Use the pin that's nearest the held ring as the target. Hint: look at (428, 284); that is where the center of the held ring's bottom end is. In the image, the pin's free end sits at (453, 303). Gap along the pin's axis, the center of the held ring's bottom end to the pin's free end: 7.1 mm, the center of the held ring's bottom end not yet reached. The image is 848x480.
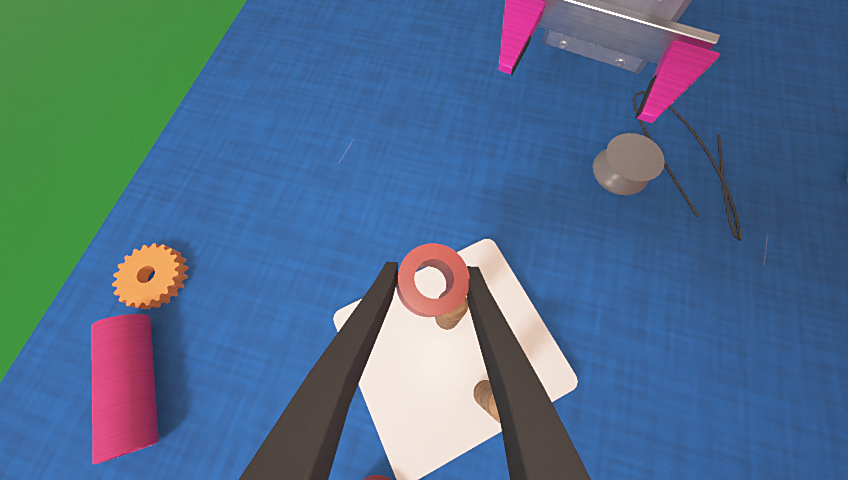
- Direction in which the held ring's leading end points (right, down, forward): [-0.13, 0.26, 0.96]
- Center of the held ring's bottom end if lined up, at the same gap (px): (454, 301)
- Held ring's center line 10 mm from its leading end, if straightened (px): (428, 279)
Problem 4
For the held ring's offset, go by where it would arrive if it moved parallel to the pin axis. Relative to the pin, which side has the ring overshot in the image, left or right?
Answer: Left
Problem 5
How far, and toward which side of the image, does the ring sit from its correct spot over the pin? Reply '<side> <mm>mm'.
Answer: left 12.0mm
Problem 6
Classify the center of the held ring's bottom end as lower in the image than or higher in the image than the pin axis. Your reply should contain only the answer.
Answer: Higher
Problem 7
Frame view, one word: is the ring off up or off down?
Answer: up
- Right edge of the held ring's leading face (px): (460, 284)
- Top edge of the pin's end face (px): (452, 291)
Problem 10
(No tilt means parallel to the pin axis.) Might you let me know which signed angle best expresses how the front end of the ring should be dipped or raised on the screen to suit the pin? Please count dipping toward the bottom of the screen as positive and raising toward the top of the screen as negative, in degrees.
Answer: +4.1°
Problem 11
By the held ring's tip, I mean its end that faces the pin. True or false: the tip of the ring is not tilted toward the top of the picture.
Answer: False
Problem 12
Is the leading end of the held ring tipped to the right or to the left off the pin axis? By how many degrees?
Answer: 8.5° left
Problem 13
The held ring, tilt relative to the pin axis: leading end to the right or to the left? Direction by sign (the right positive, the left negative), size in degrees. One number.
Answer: -8.5
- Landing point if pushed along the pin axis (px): (428, 287)
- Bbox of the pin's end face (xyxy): [441, 291, 464, 315]
